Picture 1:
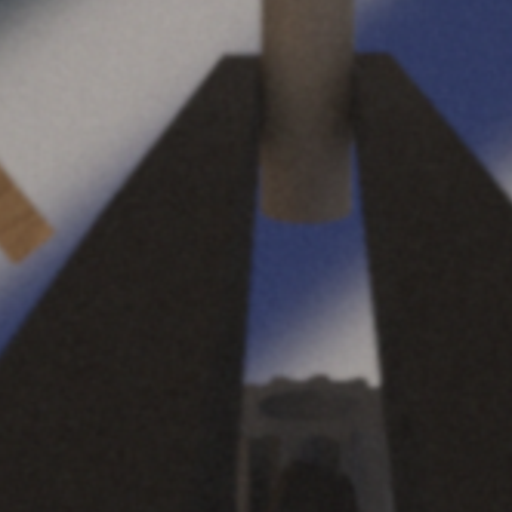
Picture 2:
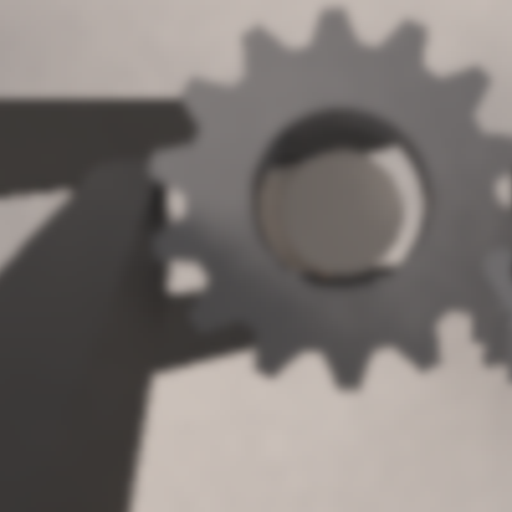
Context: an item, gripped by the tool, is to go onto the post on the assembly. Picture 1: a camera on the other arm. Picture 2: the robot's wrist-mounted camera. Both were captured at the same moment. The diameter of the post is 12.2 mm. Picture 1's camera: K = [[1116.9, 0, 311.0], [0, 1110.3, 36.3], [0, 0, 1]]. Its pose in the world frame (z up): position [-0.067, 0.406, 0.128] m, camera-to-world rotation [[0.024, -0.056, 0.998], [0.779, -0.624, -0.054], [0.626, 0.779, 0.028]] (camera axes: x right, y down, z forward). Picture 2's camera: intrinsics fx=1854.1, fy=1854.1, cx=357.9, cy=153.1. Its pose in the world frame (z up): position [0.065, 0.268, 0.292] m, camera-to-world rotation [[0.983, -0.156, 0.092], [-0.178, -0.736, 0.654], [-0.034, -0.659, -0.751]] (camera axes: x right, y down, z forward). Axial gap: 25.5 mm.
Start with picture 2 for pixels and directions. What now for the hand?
Tilt the item's rear end 9.1° right, pivoting on its leading end. Move the item 4.3 mm right. Then guide it straight on.
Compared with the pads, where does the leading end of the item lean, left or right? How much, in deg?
0.0°
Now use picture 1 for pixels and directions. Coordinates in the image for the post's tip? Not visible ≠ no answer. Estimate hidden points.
(305, 210)
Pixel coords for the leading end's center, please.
(307, 405)
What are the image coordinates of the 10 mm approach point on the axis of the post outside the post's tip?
(304, 281)
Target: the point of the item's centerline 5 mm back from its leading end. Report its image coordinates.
(308, 443)
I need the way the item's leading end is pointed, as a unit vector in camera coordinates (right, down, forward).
[-0.02, -1.00, 0.02]
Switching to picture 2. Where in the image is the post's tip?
(343, 212)
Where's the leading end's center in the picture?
(341, 206)
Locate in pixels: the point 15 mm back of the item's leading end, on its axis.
(341, 199)
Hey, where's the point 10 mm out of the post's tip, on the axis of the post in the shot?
(360, 210)
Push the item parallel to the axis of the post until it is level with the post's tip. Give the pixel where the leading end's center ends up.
(300, 212)
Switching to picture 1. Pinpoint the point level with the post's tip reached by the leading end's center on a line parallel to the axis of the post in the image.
(309, 219)
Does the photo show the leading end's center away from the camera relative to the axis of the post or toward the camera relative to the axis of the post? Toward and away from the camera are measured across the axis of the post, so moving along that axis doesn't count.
toward
